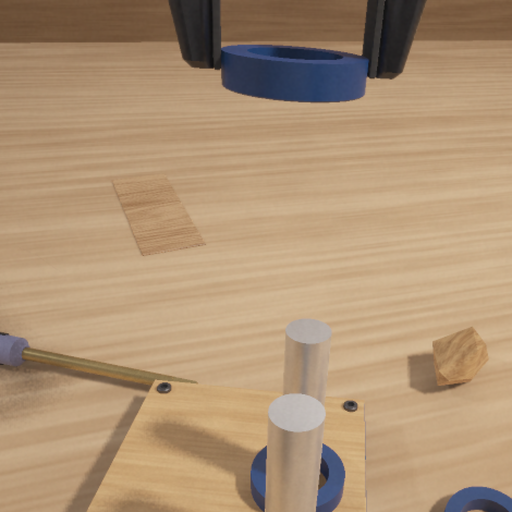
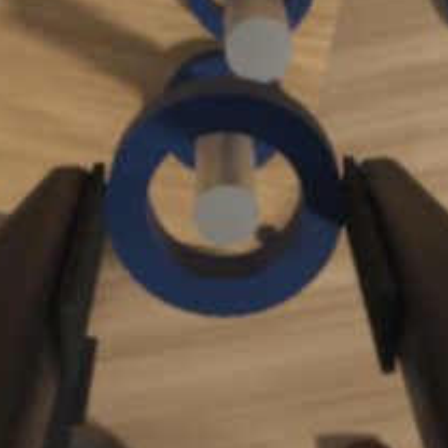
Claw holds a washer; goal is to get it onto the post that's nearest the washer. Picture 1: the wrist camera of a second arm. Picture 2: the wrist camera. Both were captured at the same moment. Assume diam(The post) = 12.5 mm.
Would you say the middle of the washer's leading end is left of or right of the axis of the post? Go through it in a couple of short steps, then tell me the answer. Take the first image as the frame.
Leading end at (293, 89), post at (308, 330)
Gap along the axis ≈ 60.9 mm
Pushed straight on, it lands at (282, 331)
Its miss has a component of 26.0 px left
Scale that way ≈ 3.72 px/mm
Offset = 26.0 / 3.72 = 7.0 mm
=> Left
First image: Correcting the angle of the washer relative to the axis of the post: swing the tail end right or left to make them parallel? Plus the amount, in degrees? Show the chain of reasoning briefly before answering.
Leading end at (293, 89)
10 mm back along its center line: (296, 36)
If it were straight, that would be at (296, 36)
The difference has a component of 0.0 px left
At about 4.95 px/mm, that's 0.0 / 4.95 = 0.0 mm
Its tail end leans asin(0.0 / 10) = 0° that way
=> 0 degrees
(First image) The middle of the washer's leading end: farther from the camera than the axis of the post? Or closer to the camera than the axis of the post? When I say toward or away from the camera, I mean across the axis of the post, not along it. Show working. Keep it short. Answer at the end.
The first image: leading end at (293, 89), post at (308, 330)
The second image: leading end at (224, 185), post at (259, 50)
Let g be the gap along the axis, d the offset away from the first image's camera, and s the offset to the right in the first image
s ≈ -7.0 mm
In the first image it looks 50.8 mm out along the axis: 0.84 g + 0.54 d + 0.01 s = 50.8
In the second image it looks 16.9 mm out along the axis: 0.29 g - 0.93 d + 0.24 s = 16.9
Solving: g = 61.1 mm, d = -0.9 mm
=> Closer
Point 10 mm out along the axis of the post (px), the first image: (311, 298)
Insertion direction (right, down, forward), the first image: [-0.07, 0.86, 0.51]
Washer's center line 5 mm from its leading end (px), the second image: (224, 201)
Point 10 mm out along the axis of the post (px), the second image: (261, 66)
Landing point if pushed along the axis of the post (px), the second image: (221, 50)
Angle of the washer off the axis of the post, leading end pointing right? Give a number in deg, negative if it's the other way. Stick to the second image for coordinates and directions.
0
